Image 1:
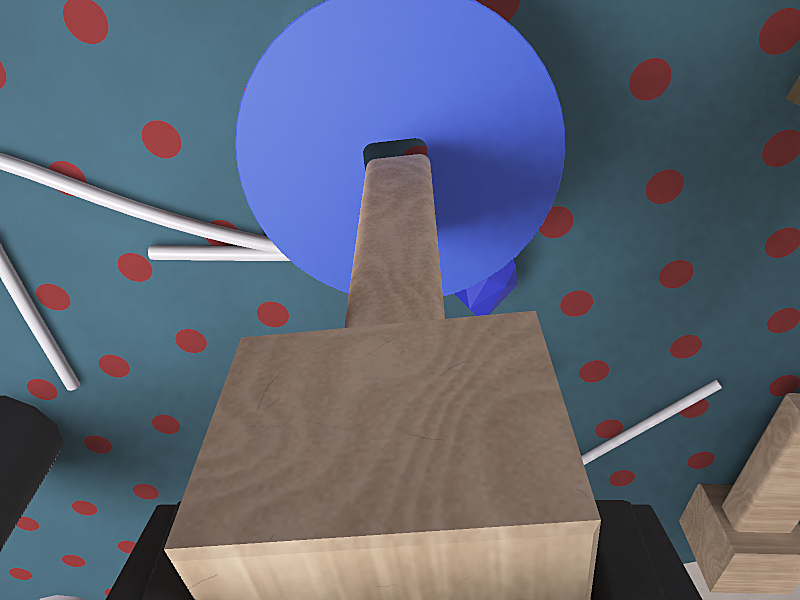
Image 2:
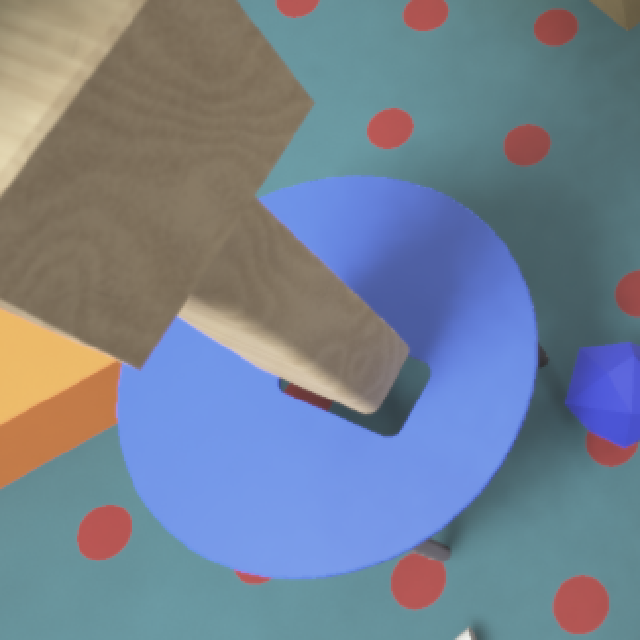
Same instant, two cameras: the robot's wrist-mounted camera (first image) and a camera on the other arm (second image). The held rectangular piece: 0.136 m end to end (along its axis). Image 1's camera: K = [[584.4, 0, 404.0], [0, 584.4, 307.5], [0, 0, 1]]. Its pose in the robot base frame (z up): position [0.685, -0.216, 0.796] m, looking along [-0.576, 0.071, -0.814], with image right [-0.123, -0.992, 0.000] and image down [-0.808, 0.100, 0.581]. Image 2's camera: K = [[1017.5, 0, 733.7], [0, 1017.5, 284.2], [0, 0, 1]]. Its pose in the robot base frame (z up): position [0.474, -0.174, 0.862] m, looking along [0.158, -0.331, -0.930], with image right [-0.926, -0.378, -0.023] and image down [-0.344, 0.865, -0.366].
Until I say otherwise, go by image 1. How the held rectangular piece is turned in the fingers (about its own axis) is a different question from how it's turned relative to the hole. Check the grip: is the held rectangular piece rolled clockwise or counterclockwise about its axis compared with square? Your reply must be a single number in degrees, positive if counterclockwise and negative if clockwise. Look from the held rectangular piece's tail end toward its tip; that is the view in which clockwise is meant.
6.5
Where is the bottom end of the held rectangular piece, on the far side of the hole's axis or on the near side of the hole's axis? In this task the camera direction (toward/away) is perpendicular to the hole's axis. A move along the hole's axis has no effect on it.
Near side
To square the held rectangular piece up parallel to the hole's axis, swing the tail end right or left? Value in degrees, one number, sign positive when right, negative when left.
0.0
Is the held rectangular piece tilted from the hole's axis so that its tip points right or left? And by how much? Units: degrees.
0.0°
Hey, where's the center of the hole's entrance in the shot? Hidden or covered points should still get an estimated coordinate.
(400, 192)
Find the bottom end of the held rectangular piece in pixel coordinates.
(403, 208)
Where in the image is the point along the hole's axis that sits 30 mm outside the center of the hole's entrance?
(399, 234)
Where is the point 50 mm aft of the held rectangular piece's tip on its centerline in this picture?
(403, 293)
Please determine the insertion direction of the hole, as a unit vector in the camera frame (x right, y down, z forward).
[0.00, -0.58, 0.81]
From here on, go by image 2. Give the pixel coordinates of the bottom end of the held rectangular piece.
(332, 355)
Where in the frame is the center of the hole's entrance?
(354, 377)
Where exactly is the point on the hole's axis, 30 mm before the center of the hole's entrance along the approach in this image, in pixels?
(307, 341)
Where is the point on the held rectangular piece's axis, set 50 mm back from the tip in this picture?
(237, 281)
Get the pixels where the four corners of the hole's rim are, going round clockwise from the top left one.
(314, 316), (436, 366), (395, 441), (271, 388)
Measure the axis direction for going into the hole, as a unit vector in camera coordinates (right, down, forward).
[0.02, 0.37, 0.93]
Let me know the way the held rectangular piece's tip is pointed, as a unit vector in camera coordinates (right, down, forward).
[0.02, 0.37, 0.93]
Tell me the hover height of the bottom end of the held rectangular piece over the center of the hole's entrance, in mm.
14.2 mm
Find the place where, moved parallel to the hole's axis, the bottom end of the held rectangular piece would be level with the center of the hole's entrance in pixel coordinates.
(353, 371)
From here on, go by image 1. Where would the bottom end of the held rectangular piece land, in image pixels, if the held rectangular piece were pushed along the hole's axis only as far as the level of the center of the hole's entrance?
(403, 190)
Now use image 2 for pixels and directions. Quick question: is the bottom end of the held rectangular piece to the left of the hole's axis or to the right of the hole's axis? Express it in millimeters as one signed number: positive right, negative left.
-0.3
